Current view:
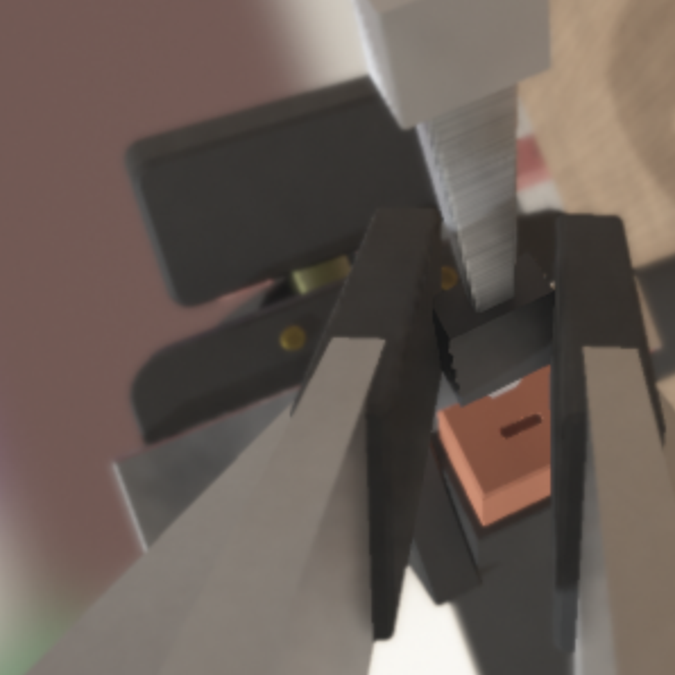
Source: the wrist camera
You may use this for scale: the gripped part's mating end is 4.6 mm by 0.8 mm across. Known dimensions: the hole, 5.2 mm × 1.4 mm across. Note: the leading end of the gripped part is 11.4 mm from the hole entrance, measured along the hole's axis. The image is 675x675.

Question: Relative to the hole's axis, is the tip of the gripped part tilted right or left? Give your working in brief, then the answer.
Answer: Tip at (504, 389)
50 mm back along its center line: (460, 75)
If it were straight, that would be at (504, 34)
The difference has a component of 41.7 px left
At about 14.37 px/mm, that's 41.7 / 14.37 = 2.9 mm
Its back end leans asin(2.9 / 50) = 3° that way, so its tip points right
Final answer: right
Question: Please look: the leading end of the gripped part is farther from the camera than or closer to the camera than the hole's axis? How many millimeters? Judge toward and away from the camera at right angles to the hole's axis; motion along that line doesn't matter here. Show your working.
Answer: Tip at (504, 389), hole at (521, 425)
Gap along the axis ≈ 11.4 mm
Pushed straight in, it lands at (504, 438)
Its miss has a component of 13.9 px closer to the camera
Scale that way ≈ 7.78 px/mm
Offset = 13.9 / 7.78 = 1.8 mm
Final answer: 1.8 mm closer
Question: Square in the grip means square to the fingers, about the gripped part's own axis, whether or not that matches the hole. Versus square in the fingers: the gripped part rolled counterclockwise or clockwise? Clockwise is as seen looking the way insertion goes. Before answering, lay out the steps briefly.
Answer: Across its tip, its midline runs from (492, 395) to (515, 384)
Square in the fingers, that would run from (490, 389) to (517, 390)
So it's rolled about 29° counterclockwise
Final answer: counterclockwise
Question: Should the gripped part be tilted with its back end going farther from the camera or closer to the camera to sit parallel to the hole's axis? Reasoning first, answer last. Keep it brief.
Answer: If it were straight, the gripped part would be seen about 29° from end-on
It's seen about 25° from end-on
Its back end leans 29 - 25 = 4° closer to the camera, so its tip points farther from the camera
Final answer: farther
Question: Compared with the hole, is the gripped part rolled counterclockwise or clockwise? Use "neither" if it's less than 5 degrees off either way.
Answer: neither
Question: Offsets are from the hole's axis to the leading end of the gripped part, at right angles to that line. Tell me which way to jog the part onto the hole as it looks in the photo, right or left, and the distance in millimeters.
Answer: Right, 2.0 millimeters
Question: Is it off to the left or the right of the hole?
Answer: left
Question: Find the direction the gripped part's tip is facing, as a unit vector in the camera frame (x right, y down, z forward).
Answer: [0.07, 0.60, 0.80]
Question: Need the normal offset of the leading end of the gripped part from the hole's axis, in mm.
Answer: 2.7
